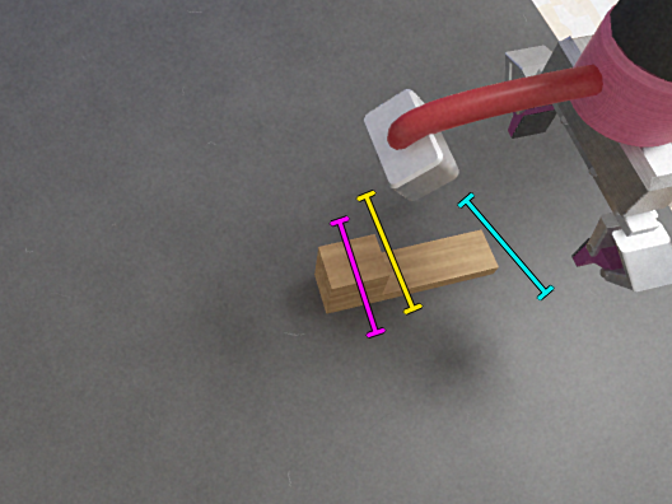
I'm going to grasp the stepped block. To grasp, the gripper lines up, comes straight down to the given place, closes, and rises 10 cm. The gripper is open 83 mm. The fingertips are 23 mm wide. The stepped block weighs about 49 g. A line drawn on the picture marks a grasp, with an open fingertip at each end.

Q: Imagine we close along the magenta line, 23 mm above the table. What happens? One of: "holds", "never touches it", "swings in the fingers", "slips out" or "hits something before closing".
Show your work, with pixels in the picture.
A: Open fingertips: [339, 221] and [375, 332]
Way in: clear.
The fingers overlap it by 22 mm from their tips.
Width at the pads: 29 mm
Once gripped, the pads press on it head-on.
Weight: about 49 g
Center of mass: [380, 271], 18 mm horizontally from the middle of where it's gripped
The pads can hold that.
Answer: holds
